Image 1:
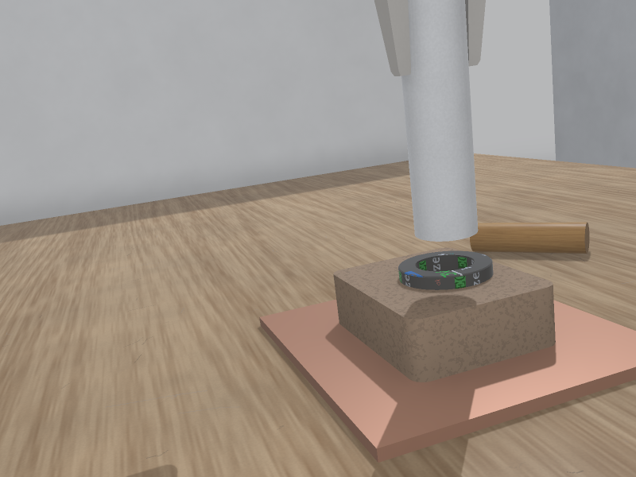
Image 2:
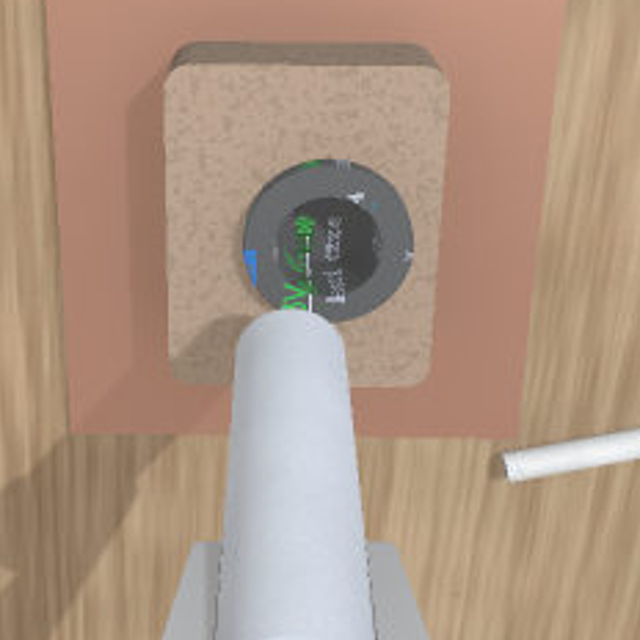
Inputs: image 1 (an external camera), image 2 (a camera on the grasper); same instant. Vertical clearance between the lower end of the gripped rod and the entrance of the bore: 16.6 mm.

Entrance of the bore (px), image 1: (444, 262)
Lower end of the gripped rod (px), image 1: (446, 232)
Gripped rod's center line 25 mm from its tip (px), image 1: (441, 163)
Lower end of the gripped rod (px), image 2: (290, 356)
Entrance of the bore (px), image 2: (328, 247)
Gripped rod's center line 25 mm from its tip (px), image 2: (291, 428)
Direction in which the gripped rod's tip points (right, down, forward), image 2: [0.03, -0.40, 0.92]
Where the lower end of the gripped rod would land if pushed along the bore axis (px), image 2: (288, 319)
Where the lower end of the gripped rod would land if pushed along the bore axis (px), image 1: (449, 276)
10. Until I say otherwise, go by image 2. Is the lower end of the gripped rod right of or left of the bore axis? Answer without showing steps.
Left
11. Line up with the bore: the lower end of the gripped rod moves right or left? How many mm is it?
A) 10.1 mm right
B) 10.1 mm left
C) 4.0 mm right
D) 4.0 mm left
A
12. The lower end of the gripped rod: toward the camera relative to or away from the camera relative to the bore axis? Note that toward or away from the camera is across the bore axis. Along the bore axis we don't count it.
Away
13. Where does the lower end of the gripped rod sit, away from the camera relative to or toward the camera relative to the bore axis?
Away
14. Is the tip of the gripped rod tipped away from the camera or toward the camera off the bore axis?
Toward
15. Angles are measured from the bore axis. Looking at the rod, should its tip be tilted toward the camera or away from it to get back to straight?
away
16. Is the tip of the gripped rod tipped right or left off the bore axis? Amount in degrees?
1° right
